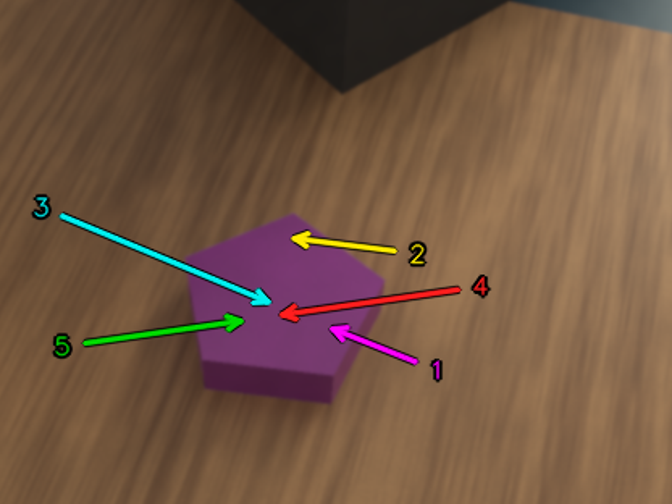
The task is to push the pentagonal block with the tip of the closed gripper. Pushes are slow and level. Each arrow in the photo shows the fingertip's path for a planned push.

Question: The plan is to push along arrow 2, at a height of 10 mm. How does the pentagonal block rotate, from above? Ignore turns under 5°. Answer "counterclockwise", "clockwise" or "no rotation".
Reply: counterclockwise
